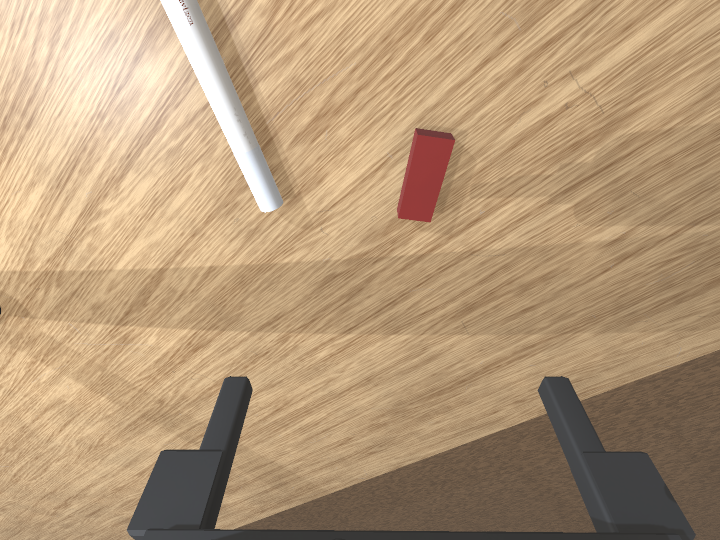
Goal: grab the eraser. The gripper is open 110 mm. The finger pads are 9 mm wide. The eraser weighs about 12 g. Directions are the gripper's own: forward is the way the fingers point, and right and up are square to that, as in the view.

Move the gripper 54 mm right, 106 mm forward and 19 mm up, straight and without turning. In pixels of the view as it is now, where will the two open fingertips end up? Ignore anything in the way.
(381, 205) and (573, 203)

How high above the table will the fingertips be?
36 mm

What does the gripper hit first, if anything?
Nothing

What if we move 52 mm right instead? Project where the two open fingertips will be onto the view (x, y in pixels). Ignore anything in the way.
(385, 380) and (675, 380)

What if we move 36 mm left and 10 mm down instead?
(170, 395) and (440, 395)

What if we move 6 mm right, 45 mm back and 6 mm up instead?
(231, 504) and (626, 507)

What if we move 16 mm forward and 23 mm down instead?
(270, 380) and (510, 380)

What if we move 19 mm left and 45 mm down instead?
(230, 438) and (467, 438)

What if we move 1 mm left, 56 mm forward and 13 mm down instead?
(280, 303) and (489, 303)

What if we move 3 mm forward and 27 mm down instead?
(266, 411) and (517, 412)
